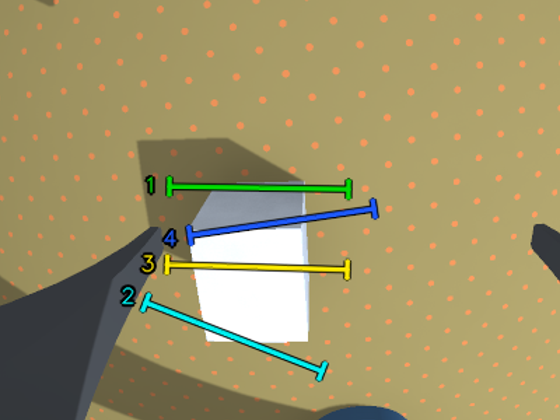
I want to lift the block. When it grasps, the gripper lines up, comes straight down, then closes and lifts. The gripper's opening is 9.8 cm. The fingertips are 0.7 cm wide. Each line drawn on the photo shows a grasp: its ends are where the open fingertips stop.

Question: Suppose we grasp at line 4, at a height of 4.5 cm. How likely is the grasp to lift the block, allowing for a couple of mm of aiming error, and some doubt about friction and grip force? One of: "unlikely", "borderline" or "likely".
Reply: likely
